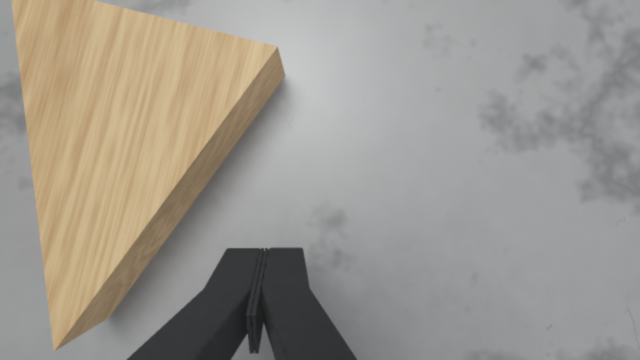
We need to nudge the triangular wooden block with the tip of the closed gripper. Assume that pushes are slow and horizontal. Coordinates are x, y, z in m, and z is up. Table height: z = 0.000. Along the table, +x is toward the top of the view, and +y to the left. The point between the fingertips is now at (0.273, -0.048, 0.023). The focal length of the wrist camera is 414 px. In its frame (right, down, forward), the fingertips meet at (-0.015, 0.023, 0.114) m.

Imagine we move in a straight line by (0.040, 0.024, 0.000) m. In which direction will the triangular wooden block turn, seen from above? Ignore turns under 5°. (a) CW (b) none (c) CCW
c

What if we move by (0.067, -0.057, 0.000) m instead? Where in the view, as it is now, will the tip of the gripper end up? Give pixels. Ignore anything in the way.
(470, 25)
